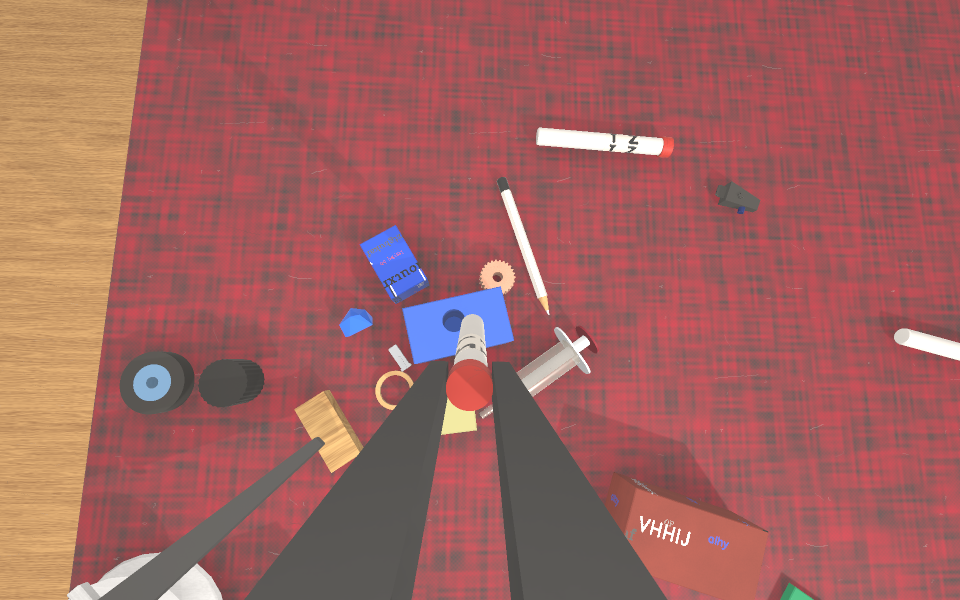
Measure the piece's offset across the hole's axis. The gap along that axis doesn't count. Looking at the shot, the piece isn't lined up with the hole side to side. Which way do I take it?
Left
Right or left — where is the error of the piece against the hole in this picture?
Right
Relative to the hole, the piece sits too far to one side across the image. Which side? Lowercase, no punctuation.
right
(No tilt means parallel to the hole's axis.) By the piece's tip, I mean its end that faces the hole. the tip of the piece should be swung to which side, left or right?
left
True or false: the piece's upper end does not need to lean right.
false
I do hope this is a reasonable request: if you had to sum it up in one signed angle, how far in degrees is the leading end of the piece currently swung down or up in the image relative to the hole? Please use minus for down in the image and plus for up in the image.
+16°
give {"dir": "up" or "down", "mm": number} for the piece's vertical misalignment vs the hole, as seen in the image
{"dir": "down", "mm": 5}
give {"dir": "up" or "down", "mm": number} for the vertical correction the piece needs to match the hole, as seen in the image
{"dir": "up", "mm": 5}
